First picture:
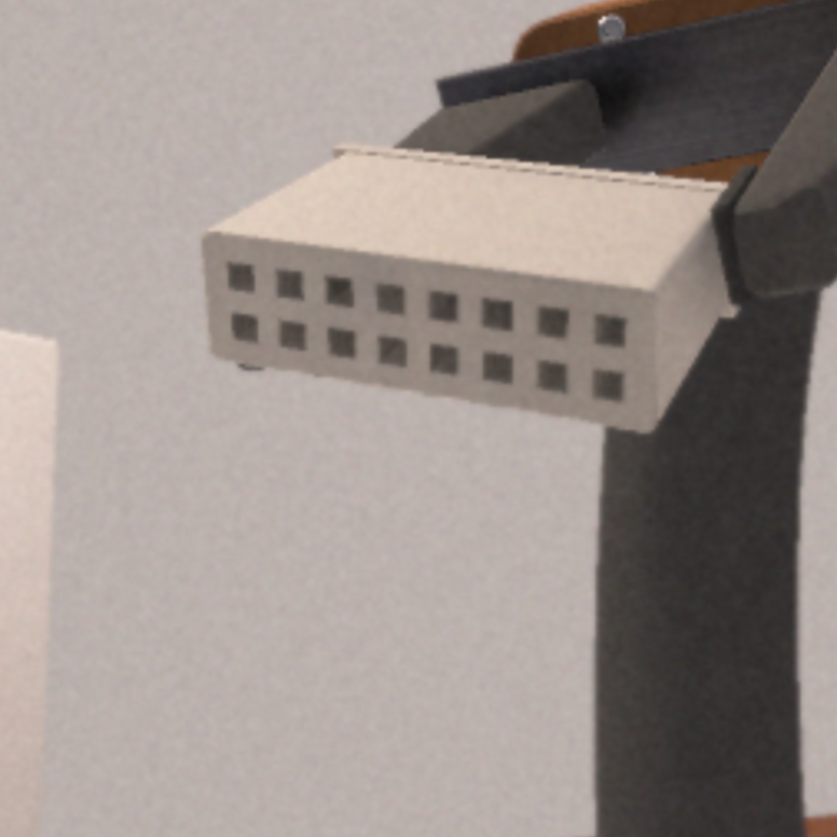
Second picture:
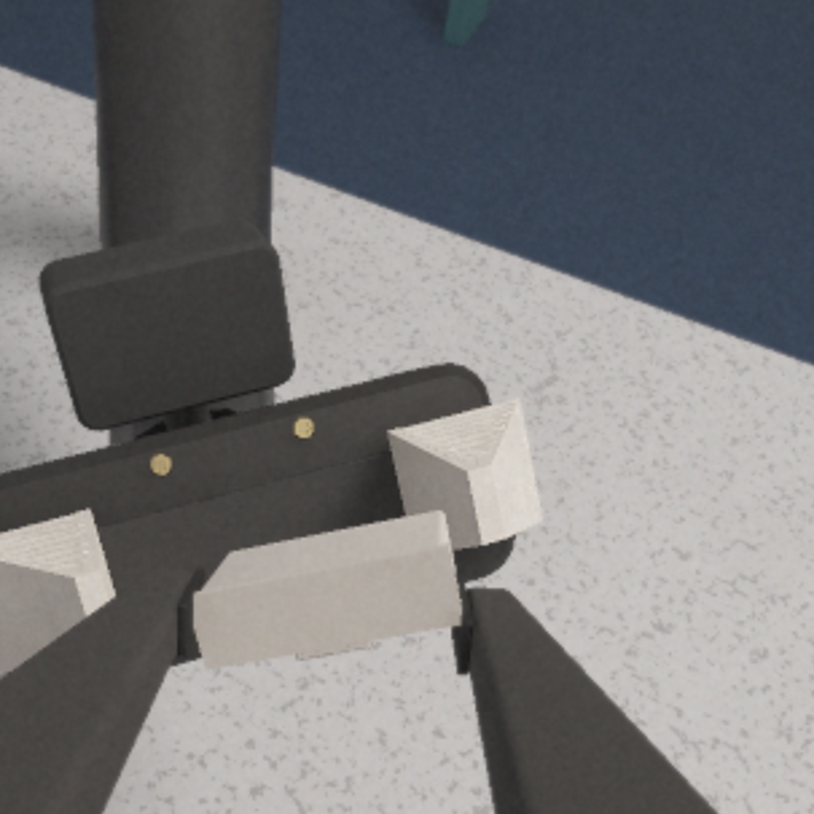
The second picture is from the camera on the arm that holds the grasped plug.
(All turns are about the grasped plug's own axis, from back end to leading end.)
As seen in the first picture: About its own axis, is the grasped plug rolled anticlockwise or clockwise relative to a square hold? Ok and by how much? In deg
Clockwise, 16°
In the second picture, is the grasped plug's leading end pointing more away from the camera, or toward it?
Away
